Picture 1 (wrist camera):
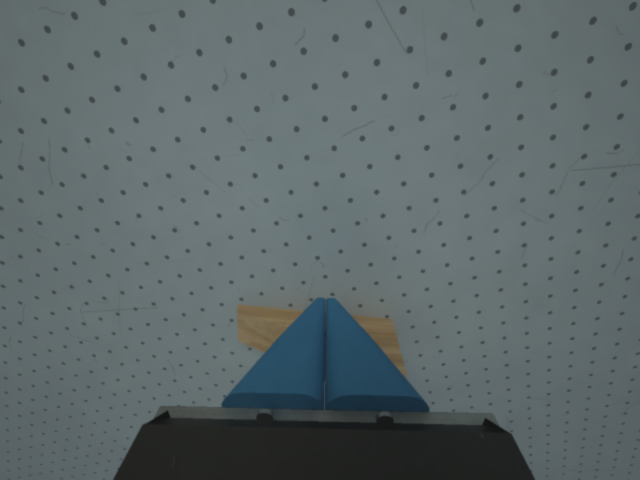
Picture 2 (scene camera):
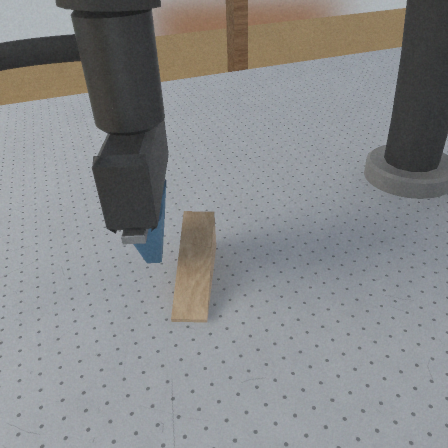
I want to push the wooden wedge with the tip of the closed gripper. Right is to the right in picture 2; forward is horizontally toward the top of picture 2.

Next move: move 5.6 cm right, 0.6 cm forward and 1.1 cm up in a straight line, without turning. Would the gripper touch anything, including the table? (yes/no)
yes
